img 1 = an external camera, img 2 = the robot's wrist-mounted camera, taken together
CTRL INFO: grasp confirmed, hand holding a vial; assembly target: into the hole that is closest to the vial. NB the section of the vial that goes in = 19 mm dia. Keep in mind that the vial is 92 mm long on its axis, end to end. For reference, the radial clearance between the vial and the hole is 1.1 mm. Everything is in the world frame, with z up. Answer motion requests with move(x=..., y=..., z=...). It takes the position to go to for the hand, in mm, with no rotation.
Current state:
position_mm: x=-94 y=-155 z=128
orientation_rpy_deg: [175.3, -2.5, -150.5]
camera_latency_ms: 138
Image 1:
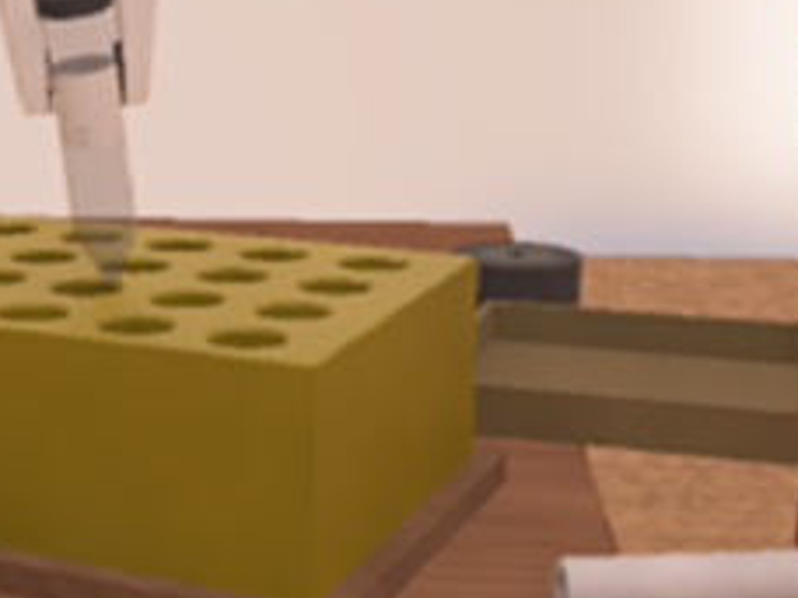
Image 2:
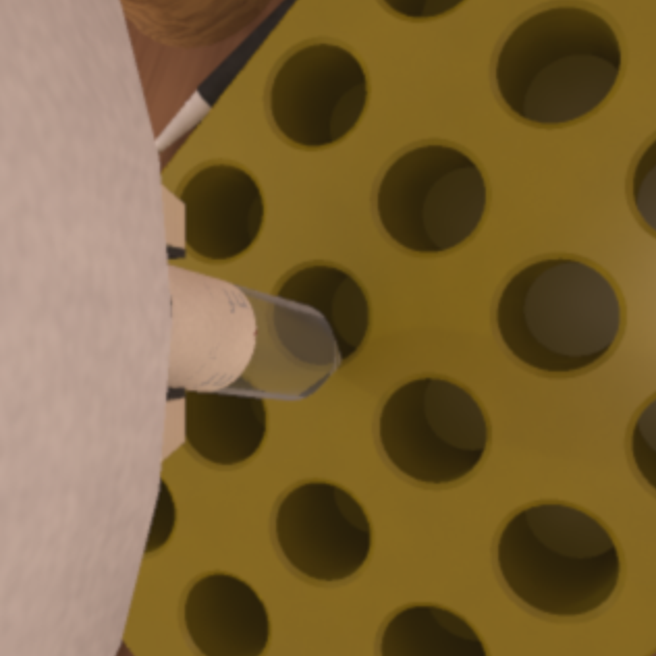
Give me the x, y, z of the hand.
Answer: x=-94 y=-155 z=128
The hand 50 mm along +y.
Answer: move(x=-94, y=-105, z=128)
